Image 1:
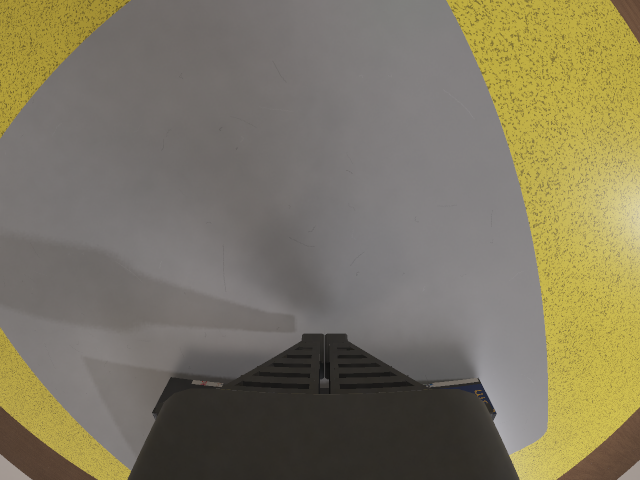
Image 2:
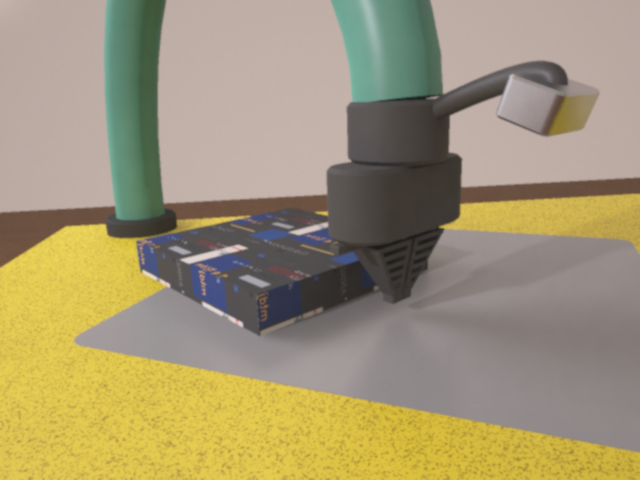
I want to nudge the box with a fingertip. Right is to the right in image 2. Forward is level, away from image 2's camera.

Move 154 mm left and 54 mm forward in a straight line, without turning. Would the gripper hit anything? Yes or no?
Yes
